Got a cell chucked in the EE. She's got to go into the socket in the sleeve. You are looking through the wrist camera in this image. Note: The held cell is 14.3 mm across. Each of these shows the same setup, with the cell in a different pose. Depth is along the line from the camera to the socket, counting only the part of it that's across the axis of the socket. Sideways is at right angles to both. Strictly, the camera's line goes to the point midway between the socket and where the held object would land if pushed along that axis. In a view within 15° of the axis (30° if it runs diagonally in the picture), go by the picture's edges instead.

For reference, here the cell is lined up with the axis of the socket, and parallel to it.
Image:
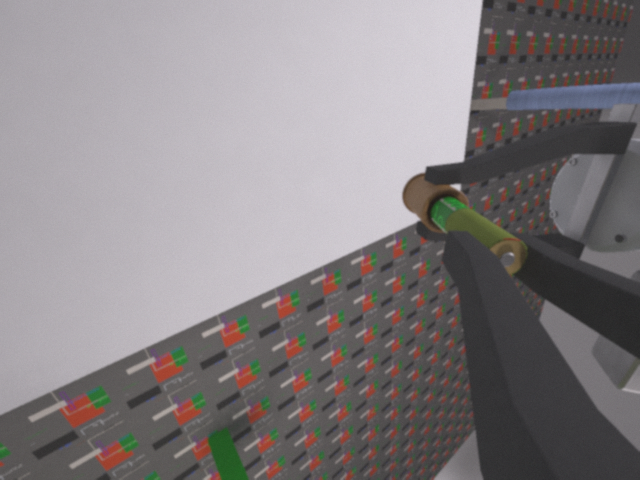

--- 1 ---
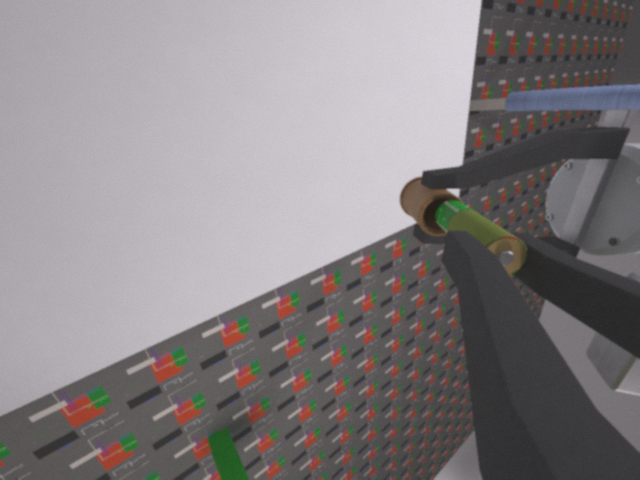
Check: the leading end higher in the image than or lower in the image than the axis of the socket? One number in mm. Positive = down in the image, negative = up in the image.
-1.2
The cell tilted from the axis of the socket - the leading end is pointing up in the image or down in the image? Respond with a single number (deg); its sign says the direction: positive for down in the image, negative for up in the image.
2
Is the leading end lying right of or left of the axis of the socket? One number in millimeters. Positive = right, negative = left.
3.3
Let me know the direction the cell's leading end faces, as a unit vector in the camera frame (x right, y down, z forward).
[0.08, -0.36, 0.93]

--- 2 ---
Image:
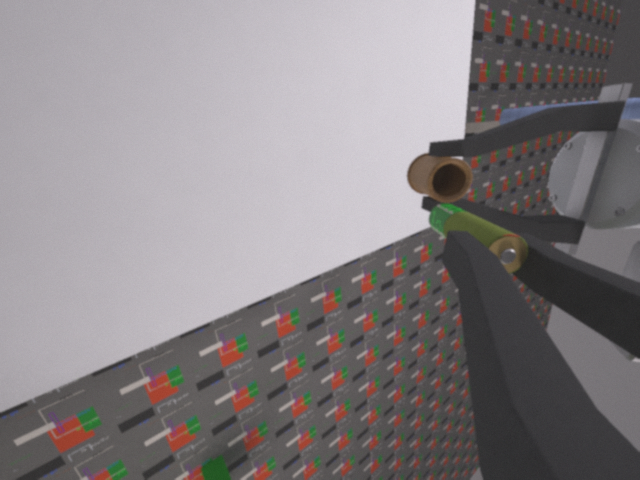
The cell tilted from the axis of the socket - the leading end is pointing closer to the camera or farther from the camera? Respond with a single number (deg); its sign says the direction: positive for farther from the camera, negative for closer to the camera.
-1
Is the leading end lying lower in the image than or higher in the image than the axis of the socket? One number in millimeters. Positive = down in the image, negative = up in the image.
17.3
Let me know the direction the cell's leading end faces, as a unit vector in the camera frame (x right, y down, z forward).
[0.00, -0.32, 0.95]

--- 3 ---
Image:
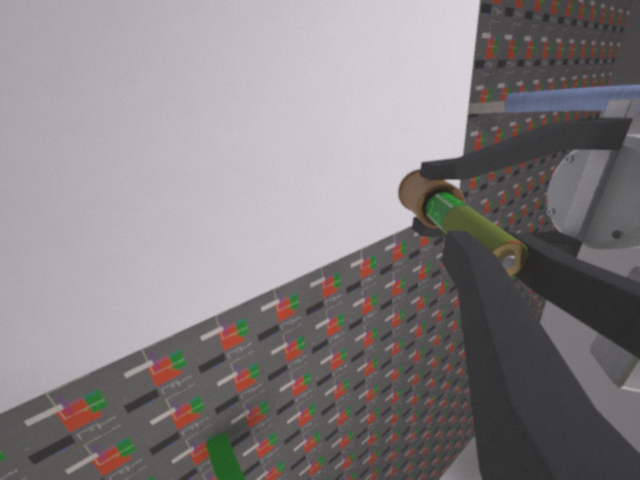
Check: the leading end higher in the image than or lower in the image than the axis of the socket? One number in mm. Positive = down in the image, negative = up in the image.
-0.1
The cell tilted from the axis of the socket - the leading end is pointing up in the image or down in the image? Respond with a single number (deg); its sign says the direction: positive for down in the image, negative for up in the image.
-5
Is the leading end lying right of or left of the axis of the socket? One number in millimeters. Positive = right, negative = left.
-0.3
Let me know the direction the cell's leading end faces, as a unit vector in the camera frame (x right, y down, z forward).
[-0.05, -0.45, 0.89]
